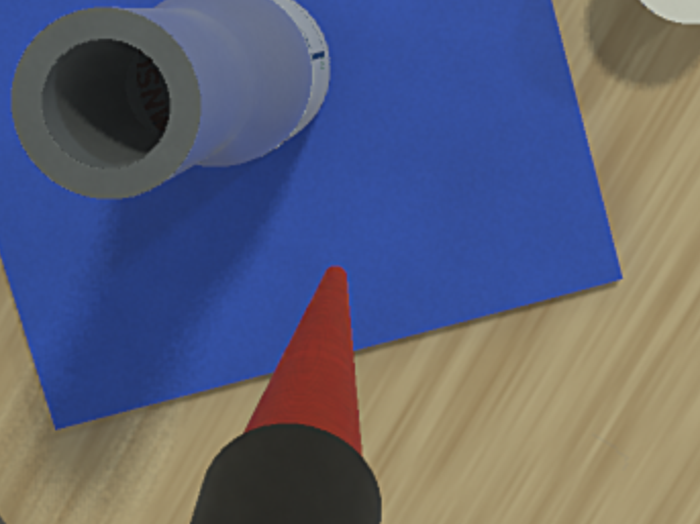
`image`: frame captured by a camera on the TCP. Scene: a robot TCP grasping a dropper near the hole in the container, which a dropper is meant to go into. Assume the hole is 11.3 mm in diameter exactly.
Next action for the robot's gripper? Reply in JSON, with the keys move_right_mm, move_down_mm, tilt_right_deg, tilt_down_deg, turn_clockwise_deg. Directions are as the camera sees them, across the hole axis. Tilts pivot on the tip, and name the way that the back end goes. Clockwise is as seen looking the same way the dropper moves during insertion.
{"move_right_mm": -20.4, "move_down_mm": -14.4, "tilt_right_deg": 0, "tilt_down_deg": -12, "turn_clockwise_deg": 0}
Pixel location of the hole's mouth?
[106, 104]
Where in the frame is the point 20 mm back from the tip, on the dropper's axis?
[318, 364]
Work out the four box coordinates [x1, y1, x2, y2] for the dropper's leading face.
[324, 265, 346, 286]
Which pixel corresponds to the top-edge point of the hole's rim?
[103, 38]
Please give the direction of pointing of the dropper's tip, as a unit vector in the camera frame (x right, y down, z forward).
[0.02, -0.39, 0.92]
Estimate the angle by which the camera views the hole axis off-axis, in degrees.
11
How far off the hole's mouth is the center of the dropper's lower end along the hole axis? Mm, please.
Can't tell exactly when looking along the axis: roughly 0 to 12 mm. A look from the side would help.
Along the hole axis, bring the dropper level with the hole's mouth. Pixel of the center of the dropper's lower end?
[339, 268]
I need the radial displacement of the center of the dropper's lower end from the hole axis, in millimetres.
25.0
